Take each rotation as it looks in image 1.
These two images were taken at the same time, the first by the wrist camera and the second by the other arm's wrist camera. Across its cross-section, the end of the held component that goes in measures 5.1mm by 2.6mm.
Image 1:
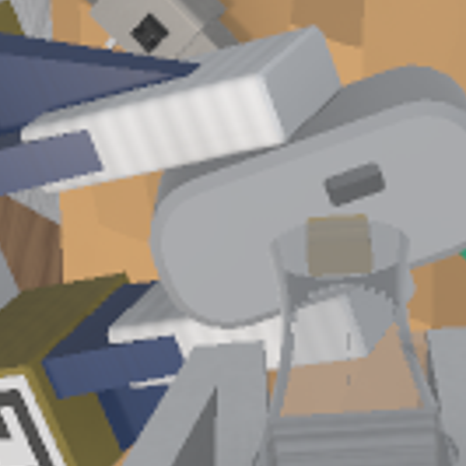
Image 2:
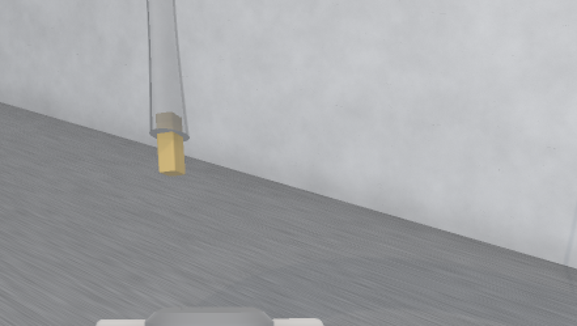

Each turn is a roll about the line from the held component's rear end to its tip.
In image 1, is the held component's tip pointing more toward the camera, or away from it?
away
